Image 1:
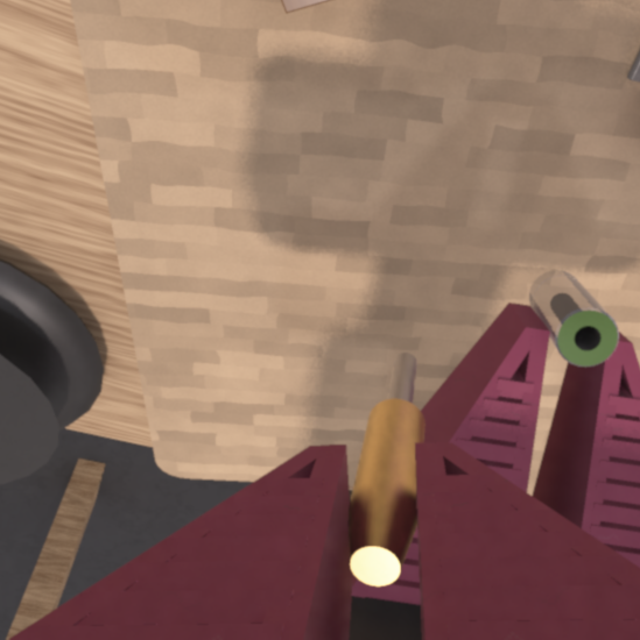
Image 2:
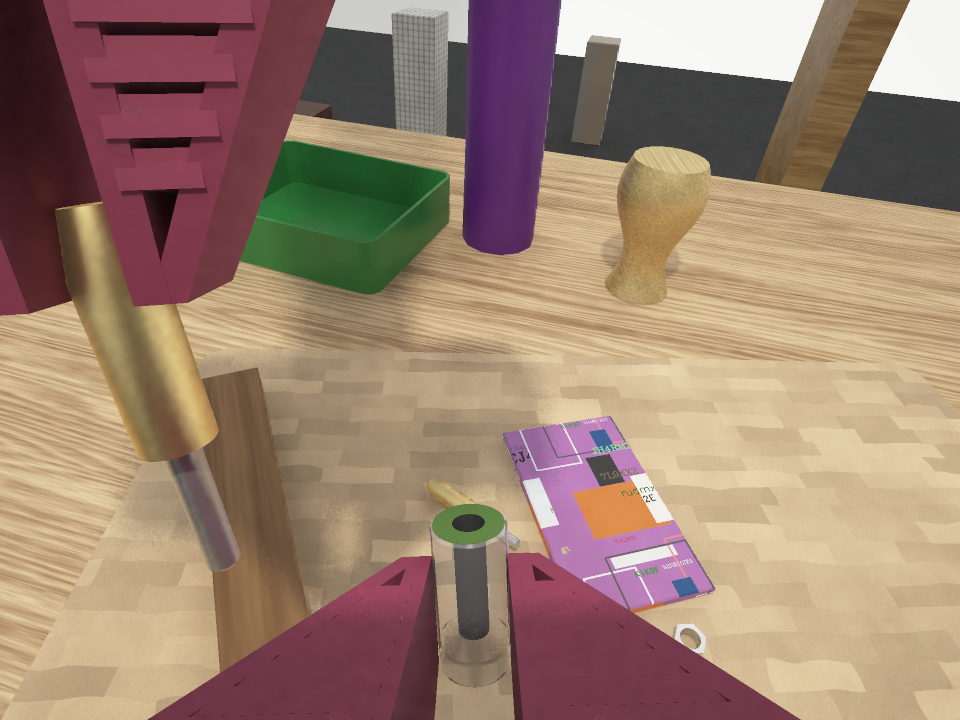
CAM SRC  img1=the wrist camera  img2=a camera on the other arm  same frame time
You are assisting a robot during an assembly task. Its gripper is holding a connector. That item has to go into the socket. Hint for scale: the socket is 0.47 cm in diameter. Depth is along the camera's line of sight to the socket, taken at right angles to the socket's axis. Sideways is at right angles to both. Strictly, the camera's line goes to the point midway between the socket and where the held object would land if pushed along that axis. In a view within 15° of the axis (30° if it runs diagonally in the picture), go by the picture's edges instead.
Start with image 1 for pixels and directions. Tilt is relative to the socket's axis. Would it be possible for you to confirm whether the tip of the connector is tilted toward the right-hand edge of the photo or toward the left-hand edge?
It is tilted toward the right-hand edge.
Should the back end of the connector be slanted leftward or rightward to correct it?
It should be slanted rightward.
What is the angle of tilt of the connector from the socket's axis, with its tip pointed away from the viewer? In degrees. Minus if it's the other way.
-4
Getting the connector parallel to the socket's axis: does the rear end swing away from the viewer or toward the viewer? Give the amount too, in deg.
Toward, 4°
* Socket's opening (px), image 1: (587, 338)
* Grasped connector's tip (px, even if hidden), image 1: (405, 360)
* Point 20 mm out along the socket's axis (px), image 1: (627, 391)
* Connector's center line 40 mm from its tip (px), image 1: (379, 537)
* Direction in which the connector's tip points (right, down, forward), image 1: [0.12, -0.32, 0.94]
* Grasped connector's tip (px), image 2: (225, 563)
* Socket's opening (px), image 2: (468, 522)
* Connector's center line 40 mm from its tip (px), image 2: (105, 248)
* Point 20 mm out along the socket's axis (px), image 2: (461, 388)
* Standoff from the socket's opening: 1 mm
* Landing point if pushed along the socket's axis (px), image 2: (226, 569)
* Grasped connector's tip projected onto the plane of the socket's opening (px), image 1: (405, 358)
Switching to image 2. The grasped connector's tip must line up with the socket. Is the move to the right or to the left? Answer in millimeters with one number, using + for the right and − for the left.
32
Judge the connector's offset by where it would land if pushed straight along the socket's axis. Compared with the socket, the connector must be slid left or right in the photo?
Right
